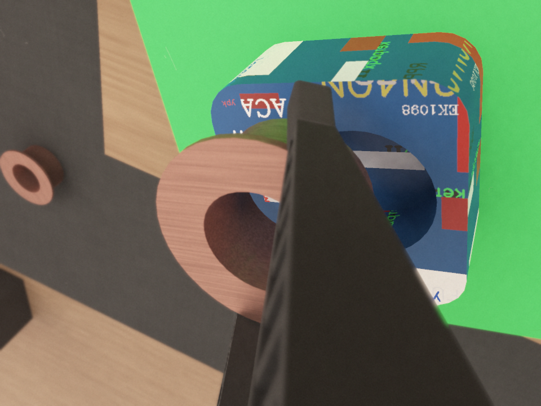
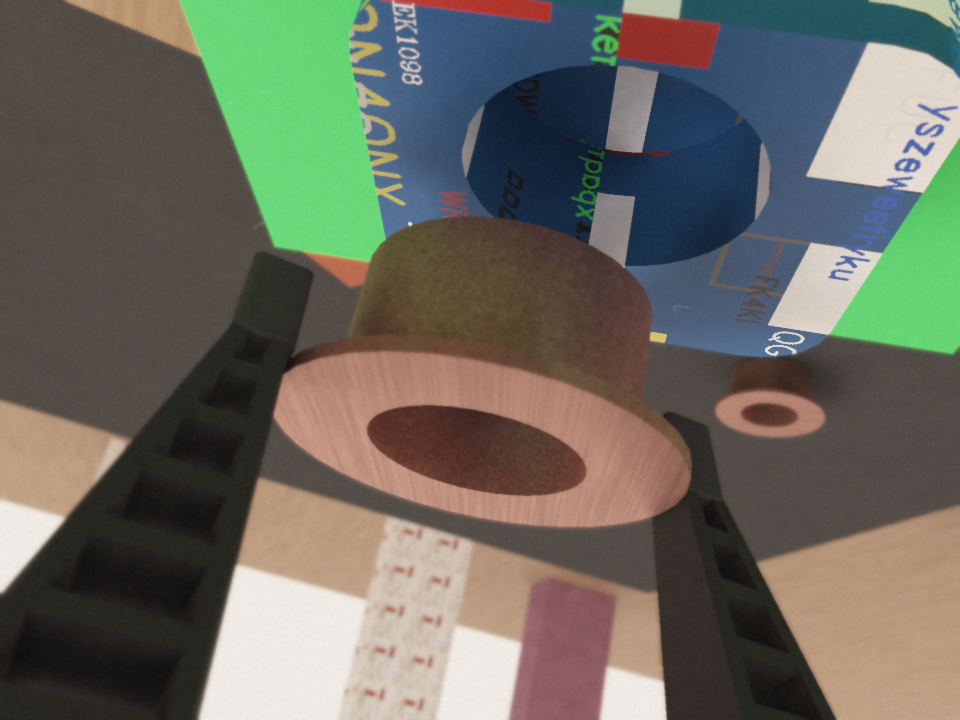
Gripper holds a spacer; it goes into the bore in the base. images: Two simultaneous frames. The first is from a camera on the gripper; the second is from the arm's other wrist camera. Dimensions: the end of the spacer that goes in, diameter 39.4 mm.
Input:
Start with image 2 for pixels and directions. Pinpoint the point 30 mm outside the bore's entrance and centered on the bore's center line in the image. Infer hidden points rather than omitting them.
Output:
[577, 380]
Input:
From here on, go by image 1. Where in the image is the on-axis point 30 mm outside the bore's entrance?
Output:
[325, 268]
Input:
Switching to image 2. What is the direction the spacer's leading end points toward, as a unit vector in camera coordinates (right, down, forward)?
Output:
[0.20, -0.88, 0.44]
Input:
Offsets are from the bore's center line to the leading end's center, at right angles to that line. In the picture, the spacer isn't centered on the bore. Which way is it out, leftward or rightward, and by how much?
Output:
Leftward, 10.5 mm
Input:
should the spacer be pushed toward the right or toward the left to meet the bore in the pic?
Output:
toward the right
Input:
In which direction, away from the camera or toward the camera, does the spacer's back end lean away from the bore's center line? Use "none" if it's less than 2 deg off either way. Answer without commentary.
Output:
none
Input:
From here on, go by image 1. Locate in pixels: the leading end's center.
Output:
[296, 189]
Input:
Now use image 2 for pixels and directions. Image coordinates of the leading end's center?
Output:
[507, 304]
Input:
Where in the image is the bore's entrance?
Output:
[611, 179]
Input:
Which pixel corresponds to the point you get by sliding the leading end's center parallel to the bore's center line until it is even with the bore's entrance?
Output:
[526, 217]
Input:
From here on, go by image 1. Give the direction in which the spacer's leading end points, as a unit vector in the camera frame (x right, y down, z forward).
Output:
[0.39, -0.56, 0.72]
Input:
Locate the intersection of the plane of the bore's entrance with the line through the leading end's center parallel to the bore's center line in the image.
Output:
[316, 160]
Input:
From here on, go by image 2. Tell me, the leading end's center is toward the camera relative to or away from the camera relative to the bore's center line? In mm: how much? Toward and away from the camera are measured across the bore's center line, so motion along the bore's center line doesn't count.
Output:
away, 11.8 mm
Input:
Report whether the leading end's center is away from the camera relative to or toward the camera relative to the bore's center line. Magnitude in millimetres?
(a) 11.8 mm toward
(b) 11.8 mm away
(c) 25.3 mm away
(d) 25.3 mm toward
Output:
b
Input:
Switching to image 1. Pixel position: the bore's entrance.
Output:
[360, 196]
